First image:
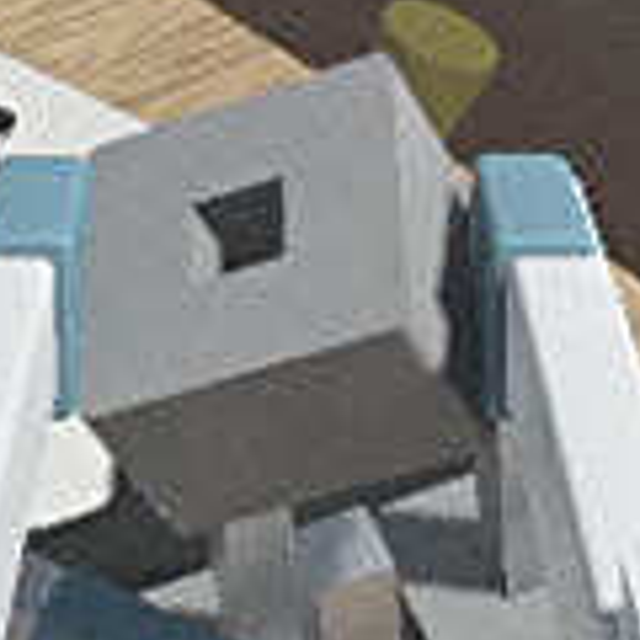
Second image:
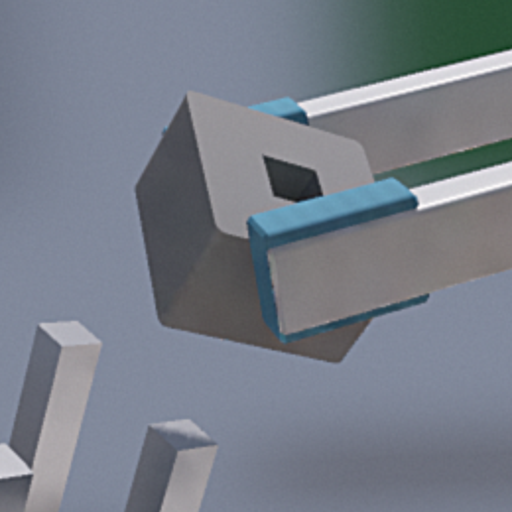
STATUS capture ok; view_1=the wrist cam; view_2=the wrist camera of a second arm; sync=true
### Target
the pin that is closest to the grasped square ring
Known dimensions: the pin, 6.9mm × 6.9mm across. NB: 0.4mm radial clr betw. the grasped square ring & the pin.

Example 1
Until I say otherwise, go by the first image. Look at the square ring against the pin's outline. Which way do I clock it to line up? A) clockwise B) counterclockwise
B
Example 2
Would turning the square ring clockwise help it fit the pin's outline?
No.
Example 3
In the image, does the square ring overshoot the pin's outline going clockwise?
Yes.
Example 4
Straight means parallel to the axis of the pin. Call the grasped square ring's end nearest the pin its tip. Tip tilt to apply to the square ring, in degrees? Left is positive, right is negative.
+20°
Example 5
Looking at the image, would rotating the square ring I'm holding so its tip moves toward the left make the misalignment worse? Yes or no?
No
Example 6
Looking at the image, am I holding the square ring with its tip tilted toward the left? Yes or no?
No
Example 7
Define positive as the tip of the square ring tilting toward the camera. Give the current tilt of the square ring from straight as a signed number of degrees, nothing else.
-5
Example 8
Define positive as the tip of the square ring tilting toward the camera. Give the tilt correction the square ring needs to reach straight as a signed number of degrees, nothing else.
5
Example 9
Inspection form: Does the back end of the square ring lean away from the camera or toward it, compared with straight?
The back end leans 5° toward the camera.
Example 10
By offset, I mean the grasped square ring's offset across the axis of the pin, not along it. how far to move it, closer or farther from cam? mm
farther, 1.0 mm
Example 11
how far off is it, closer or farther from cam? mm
closer, 1.0 mm
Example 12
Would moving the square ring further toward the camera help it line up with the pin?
No
